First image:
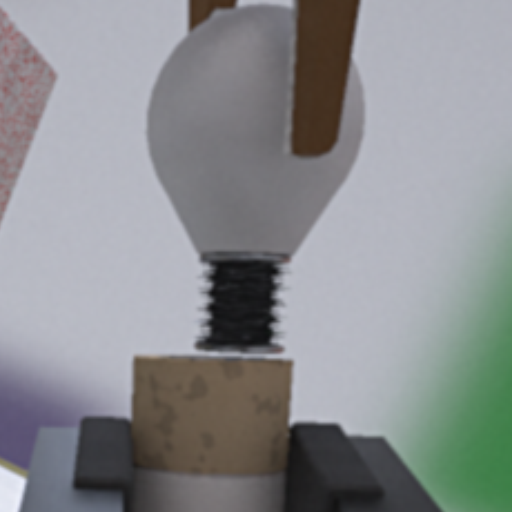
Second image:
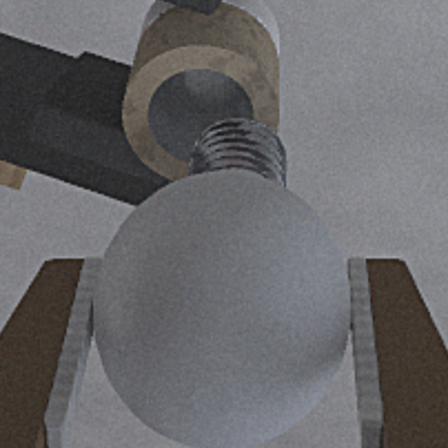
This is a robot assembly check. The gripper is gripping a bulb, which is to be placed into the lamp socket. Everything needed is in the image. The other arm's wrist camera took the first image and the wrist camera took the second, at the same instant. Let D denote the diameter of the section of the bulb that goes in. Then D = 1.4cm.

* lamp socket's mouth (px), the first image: (212, 357)
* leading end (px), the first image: (238, 351)
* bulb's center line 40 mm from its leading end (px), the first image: (257, 63)
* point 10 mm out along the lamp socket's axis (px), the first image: (216, 286)
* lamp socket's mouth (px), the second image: (200, 116)
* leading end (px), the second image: (239, 156)
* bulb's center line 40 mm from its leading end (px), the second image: (217, 354)
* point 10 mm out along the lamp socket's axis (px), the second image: (196, 155)
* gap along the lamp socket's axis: 1 mm
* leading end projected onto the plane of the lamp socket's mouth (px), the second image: (239, 153)
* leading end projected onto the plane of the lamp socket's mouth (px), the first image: (238, 357)
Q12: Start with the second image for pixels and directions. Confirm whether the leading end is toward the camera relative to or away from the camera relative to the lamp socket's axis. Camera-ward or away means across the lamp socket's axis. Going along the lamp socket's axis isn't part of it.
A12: away
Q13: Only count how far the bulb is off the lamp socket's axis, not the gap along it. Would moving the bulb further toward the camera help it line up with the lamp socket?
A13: Yes
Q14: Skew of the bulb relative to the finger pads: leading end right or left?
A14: right
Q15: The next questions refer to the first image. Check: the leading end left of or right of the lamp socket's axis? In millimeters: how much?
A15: right, 4 mm
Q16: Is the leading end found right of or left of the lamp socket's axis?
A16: right
